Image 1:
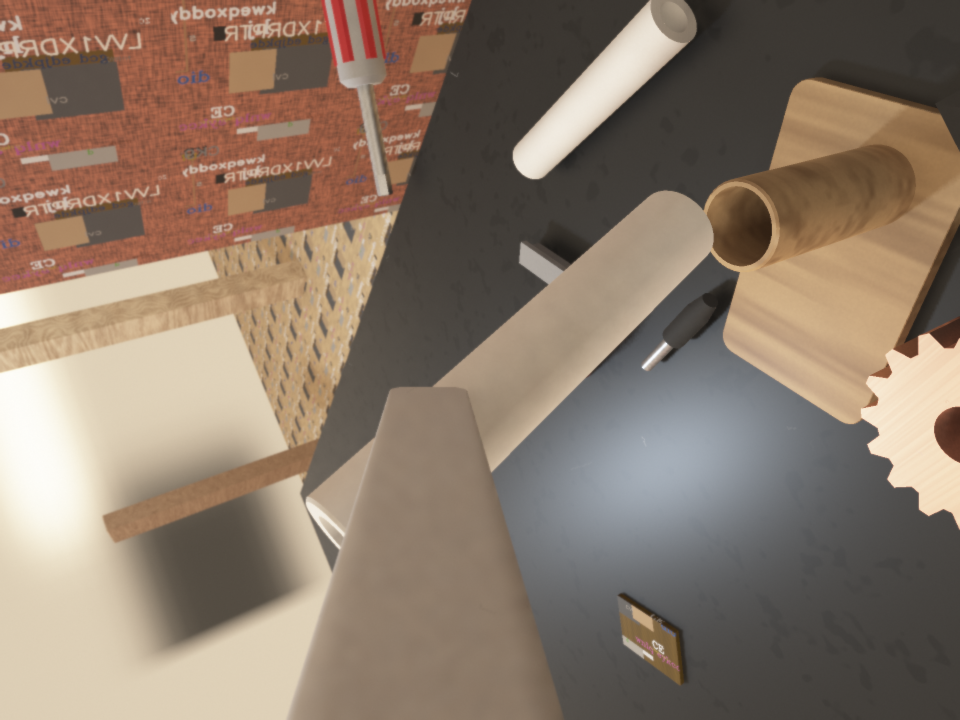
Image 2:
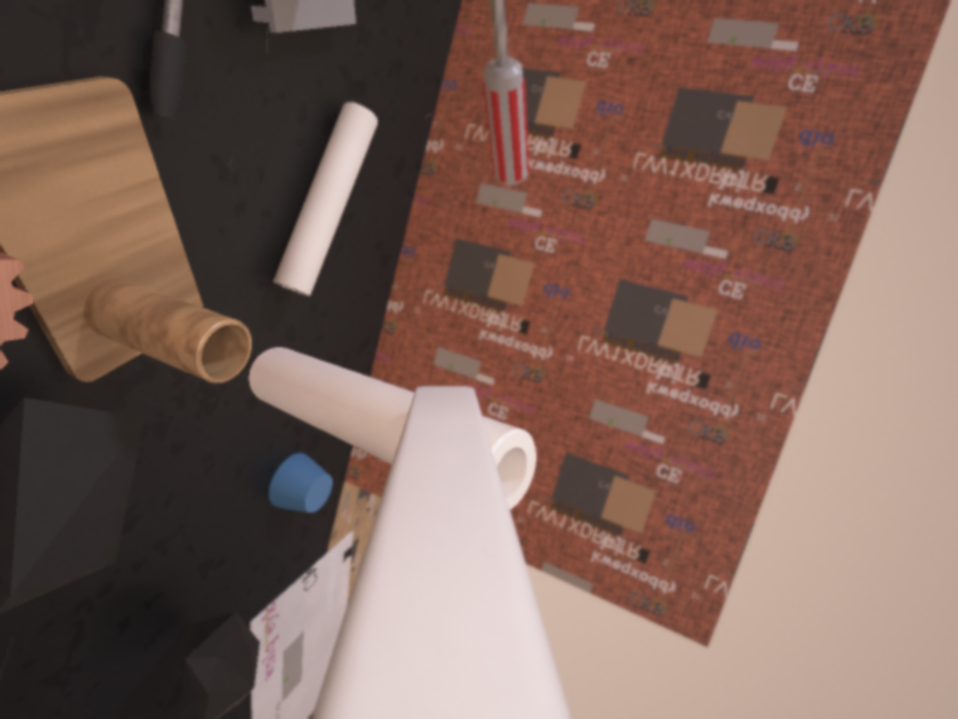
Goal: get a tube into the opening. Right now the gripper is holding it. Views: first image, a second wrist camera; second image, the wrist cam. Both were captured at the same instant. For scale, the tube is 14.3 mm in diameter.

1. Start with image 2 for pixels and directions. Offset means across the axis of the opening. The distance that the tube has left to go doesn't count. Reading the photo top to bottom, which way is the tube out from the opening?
Toward the bottom

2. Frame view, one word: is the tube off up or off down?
down

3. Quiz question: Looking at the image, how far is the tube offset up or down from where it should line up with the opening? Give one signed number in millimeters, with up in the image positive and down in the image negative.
-0.7 mm

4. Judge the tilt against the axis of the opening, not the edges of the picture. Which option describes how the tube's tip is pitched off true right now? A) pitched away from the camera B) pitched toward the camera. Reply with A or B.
A

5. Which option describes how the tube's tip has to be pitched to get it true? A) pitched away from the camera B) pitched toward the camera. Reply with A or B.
B

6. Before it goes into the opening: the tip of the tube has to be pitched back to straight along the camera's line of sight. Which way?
Toward the lens

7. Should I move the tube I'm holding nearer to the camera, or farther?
I should move it nearer.

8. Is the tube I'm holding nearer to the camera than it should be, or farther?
It's farther than it should be.
